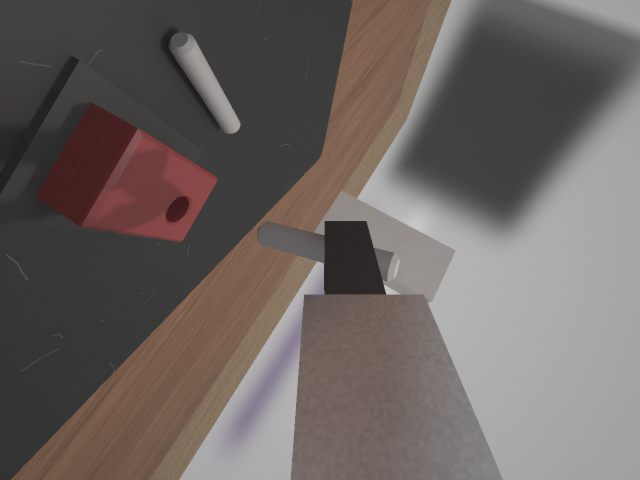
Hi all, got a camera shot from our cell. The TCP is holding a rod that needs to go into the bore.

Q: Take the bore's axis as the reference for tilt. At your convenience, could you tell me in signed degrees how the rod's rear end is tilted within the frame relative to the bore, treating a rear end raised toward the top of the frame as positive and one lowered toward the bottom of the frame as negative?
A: +12°
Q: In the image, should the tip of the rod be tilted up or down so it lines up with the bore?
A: up
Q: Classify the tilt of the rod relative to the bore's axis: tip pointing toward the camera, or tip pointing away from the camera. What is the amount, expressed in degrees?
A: Away, 15°
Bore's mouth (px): [179, 210]
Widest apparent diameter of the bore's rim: 30 px
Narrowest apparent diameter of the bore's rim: 18 px
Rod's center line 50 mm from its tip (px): [363, 259]
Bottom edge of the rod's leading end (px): [258, 239]
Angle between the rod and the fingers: 64°
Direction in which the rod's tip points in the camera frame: [-0.90, -0.23, 0.38]
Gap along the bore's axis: 42.2 mm
